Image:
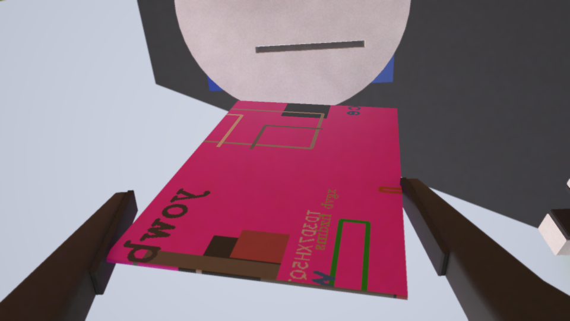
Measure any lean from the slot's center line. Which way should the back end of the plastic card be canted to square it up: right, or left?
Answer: It should be canted right.
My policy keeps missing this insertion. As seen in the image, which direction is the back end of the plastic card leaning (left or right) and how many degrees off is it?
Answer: Left, 8 degrees
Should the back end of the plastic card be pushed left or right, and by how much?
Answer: Right, 8°
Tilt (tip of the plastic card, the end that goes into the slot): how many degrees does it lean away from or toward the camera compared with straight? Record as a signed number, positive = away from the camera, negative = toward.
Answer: 3°
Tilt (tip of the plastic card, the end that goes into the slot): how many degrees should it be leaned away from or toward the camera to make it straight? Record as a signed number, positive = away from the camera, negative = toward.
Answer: -3°
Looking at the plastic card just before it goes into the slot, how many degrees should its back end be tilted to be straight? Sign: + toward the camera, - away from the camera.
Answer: -3°
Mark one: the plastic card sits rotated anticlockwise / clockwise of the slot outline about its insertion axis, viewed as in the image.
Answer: clockwise
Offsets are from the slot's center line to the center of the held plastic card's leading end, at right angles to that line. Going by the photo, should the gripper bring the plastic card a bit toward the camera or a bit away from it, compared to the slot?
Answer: A bit away from the camera, 5.2 mm.
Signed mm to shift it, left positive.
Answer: 2.3 mm
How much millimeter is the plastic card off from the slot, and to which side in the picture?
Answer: 2.3 mm to the right
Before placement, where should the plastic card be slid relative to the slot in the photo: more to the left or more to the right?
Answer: It should be slid more to the left.
